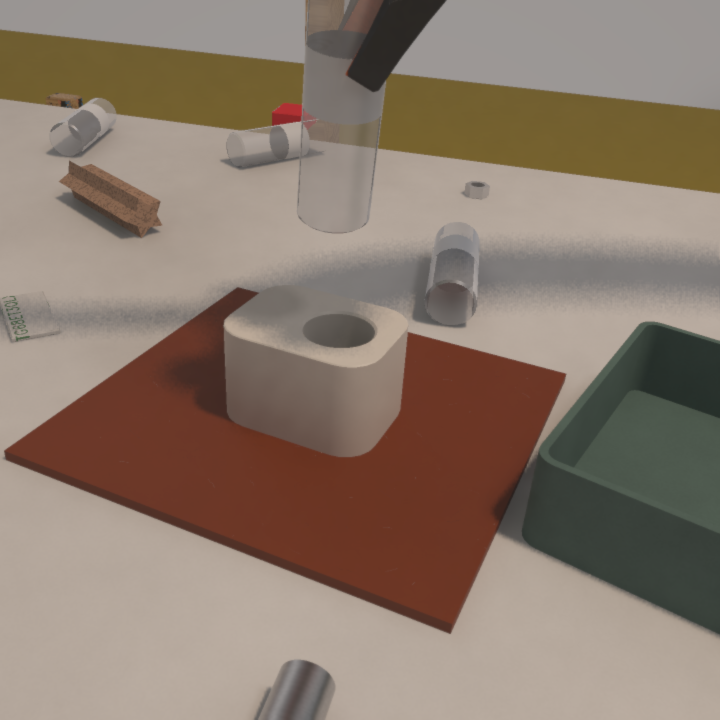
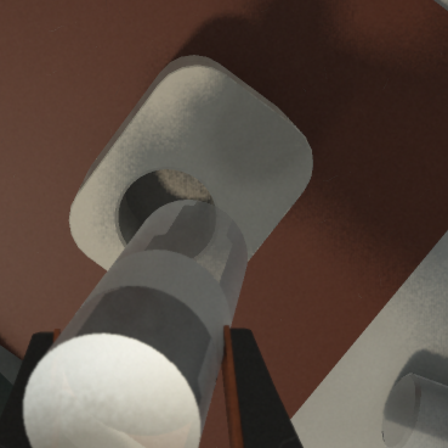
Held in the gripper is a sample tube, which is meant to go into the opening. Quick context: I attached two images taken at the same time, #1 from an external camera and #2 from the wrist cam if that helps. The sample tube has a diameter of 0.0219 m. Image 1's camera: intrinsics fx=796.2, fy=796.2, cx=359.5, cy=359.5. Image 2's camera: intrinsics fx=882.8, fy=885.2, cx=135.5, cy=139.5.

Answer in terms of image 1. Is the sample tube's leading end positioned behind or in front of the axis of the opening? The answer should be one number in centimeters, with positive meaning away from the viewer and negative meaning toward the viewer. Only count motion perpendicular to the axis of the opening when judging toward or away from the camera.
0.44
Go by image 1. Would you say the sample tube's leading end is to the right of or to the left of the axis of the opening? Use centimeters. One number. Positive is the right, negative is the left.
-0.33
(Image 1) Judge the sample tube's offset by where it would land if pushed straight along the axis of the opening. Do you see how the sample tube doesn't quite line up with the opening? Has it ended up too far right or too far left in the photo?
It's ended up too far left.
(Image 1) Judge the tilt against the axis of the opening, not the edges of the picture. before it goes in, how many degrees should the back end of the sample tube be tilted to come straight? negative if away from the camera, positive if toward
-9°
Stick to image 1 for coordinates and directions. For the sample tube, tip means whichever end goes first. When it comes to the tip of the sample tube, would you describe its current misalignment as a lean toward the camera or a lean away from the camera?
Away
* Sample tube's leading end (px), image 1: [332, 216]
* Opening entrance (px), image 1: [338, 328]
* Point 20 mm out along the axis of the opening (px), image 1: [341, 271]
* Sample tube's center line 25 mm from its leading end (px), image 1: [339, 138]
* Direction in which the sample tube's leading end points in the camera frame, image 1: [-0.10, 0.76, 0.64]
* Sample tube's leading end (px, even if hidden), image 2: [191, 253]
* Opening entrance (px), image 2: [167, 218]
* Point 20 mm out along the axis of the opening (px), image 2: [166, 242]
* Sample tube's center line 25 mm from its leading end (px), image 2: [169, 297]
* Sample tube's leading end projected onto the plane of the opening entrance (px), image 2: [188, 208]
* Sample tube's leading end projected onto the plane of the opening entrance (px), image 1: [328, 321]
